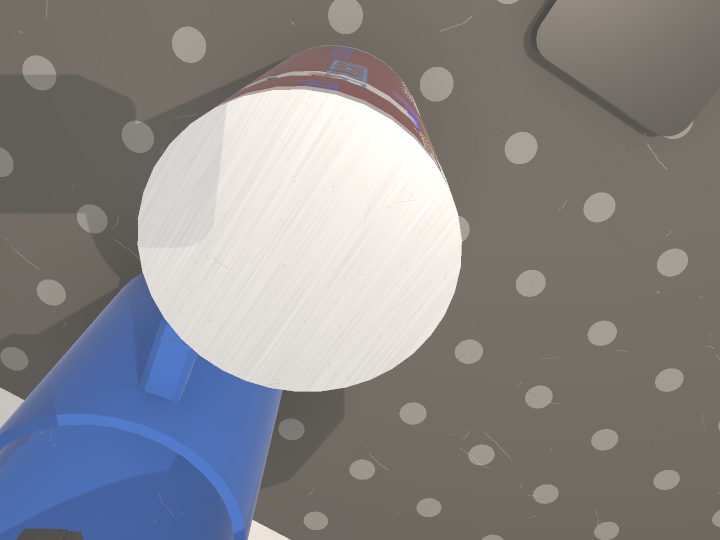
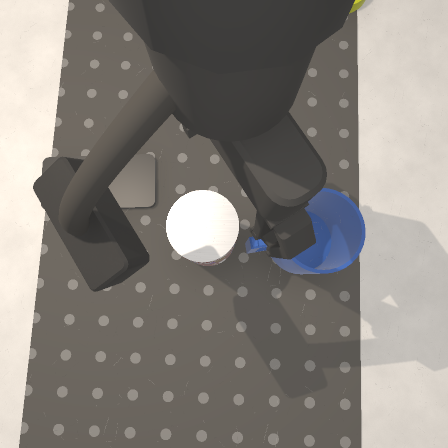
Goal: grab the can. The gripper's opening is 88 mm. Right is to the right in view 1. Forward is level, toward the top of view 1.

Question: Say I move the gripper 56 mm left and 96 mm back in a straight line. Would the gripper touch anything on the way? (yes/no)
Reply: no
